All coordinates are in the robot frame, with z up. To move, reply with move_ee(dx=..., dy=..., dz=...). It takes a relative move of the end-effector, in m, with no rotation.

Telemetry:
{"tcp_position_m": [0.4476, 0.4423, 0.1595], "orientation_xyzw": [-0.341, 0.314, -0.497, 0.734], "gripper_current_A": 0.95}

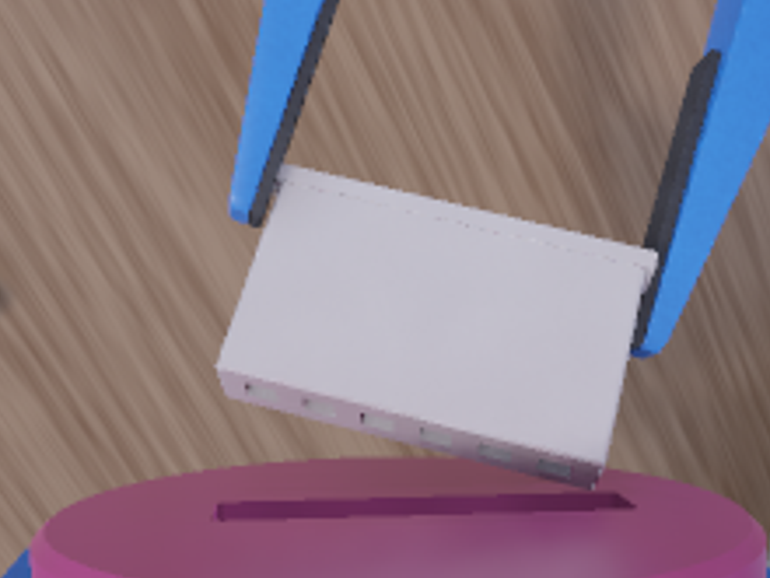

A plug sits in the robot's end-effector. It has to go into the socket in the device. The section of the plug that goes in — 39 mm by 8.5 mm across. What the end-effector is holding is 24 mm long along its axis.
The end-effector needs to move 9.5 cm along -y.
move_ee(dx=0.0000, dy=-0.0950, dz=0.0000)
